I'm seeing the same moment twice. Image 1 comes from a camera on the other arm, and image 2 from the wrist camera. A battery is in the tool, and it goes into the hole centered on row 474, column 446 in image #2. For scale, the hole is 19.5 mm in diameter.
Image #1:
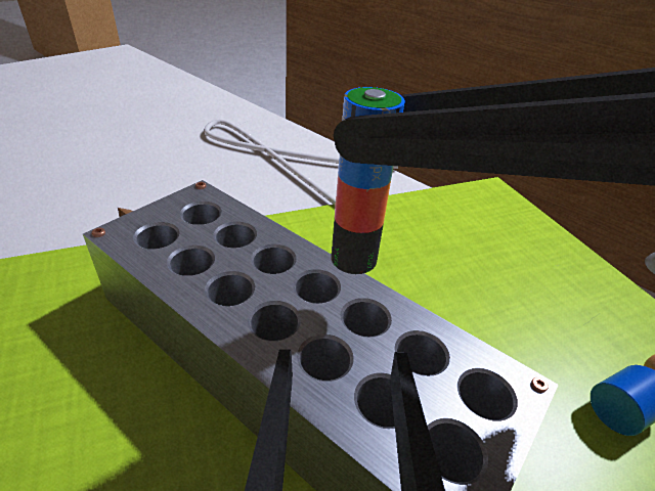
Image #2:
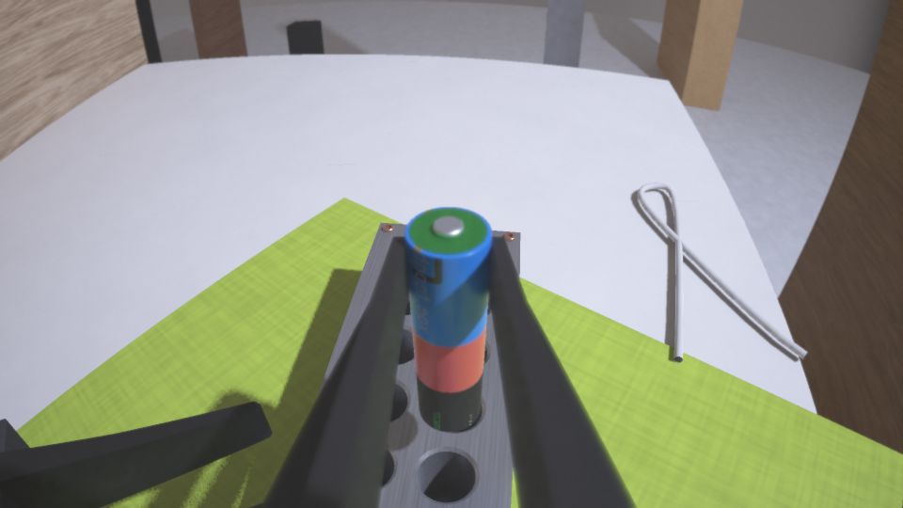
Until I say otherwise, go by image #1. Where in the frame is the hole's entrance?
[366, 316]

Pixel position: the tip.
[353, 259]

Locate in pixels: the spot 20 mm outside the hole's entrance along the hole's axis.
[372, 283]

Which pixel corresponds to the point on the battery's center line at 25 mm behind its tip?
[360, 207]

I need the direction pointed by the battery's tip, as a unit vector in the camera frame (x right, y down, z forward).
[-0.06, 0.77, 0.63]

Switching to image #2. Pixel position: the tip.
[449, 407]

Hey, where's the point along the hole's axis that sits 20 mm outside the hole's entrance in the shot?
[446, 446]

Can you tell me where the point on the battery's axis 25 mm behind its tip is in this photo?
[449, 353]

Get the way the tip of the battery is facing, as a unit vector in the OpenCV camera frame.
[0.01, 0.78, 0.63]

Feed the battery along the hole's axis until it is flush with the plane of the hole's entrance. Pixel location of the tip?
[449, 449]

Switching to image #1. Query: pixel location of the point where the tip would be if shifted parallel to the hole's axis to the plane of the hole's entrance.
[347, 305]

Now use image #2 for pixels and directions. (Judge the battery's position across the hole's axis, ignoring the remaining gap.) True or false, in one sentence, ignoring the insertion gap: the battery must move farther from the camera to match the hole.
False, it must not move farther from the camera.

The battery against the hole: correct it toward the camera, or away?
toward the camera

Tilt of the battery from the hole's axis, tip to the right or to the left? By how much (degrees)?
0°
